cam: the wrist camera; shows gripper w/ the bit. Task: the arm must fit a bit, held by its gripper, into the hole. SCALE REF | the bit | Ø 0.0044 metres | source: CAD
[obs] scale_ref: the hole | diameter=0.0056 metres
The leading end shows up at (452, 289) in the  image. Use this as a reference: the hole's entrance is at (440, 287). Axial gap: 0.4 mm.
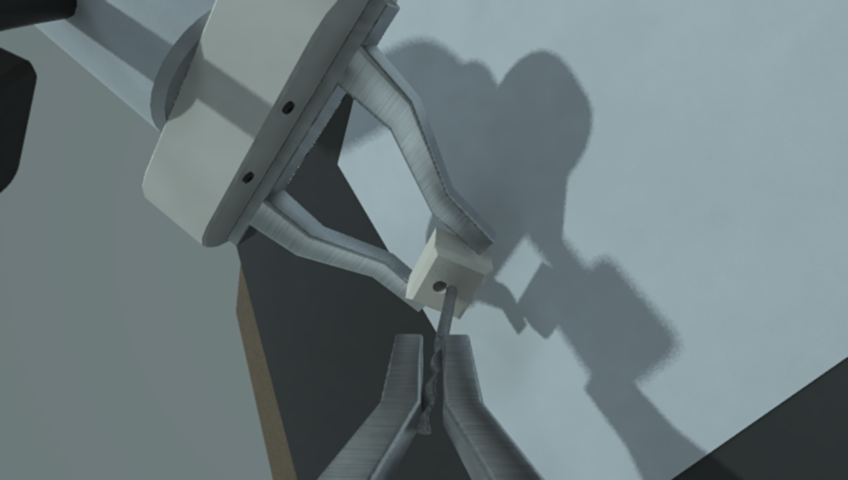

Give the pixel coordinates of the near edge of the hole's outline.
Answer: (440, 281)

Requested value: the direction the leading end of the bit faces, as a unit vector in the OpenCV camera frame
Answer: [0.18, -0.51, 0.84]

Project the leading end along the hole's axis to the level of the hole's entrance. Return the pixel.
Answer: (452, 288)

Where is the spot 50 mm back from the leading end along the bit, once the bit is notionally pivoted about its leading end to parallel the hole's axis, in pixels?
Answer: (452, 392)

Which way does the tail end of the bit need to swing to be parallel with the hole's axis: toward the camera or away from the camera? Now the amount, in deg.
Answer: toward, 1°

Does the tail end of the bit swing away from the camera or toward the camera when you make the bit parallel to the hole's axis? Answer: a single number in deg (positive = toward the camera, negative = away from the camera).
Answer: +1

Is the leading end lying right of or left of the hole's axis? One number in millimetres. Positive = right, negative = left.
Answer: +5

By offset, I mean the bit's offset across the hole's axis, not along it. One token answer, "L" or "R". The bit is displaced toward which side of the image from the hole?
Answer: R

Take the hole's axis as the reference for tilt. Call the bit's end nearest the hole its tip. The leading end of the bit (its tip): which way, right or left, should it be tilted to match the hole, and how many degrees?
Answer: Left, 8°

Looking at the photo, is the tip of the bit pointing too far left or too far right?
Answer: It's pointing too far right.

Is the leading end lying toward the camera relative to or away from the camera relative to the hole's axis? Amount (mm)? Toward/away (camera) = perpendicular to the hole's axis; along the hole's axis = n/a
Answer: away, 1 mm
